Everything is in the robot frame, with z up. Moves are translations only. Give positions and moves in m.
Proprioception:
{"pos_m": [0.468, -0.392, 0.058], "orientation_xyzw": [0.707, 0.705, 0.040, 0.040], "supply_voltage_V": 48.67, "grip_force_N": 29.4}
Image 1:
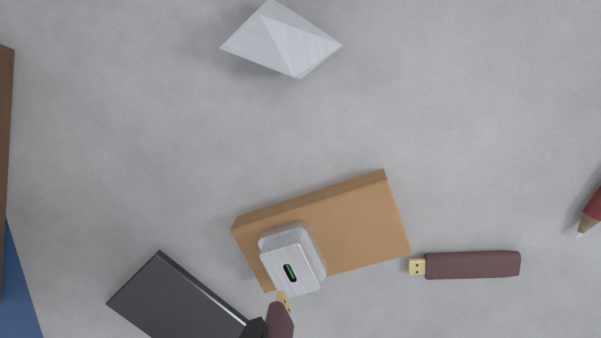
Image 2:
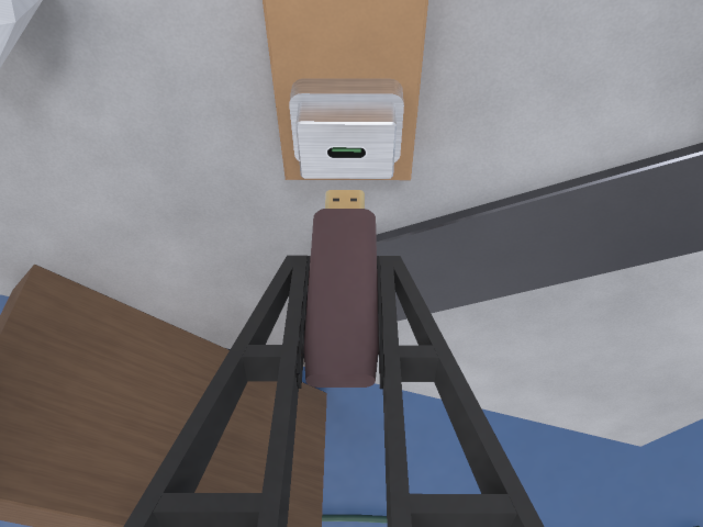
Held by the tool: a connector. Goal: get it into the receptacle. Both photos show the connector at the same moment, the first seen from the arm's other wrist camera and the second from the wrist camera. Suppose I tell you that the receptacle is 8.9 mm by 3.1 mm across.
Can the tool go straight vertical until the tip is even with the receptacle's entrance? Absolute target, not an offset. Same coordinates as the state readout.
[0.468, -0.392, 0.044]
